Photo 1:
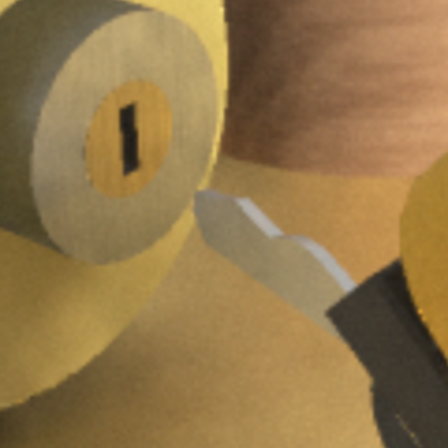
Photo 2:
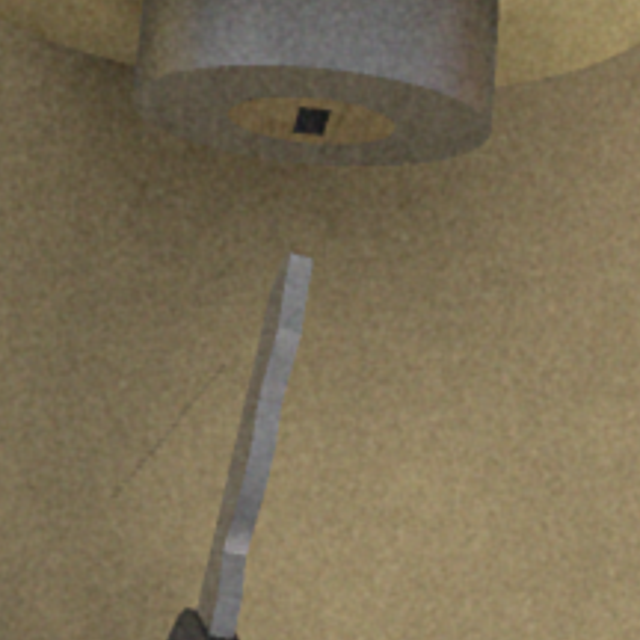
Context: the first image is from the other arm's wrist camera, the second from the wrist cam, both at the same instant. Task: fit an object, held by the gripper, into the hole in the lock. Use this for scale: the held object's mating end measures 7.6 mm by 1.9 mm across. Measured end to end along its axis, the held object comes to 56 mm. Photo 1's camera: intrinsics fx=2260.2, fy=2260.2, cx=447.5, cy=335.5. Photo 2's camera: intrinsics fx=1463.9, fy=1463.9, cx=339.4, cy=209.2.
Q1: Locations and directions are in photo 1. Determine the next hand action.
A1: Swing the object's tail end 11.3° up in the image, pivoting on its tip. Turn it 9.4° counterclockwise, as seen from its tail end. Move the object 3.4 mm up in the image and 2.5 mm towards the camera. Then push it straight in.
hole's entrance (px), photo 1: (129, 139)
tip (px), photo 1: (200, 199)
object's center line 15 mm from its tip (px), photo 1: (291, 262)
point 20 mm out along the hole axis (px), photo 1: (264, 188)
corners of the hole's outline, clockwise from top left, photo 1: (118, 108), (135, 101), (139, 168), (123, 176)
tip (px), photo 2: (299, 256)
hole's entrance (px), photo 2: (311, 121)
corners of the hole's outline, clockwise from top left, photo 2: (299, 105), (331, 109), (323, 135), (292, 132)
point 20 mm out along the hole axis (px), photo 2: (289, 368)
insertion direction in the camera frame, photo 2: [0.08, -0.97, 0.21]
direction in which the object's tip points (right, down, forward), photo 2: [0.22, -0.97, 0.07]
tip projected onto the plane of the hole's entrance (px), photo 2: (310, 135)
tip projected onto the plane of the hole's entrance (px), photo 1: (132, 173)
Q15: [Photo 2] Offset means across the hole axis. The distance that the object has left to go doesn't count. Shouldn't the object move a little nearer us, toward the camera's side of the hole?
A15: Yes
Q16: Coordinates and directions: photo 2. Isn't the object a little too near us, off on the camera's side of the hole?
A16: No
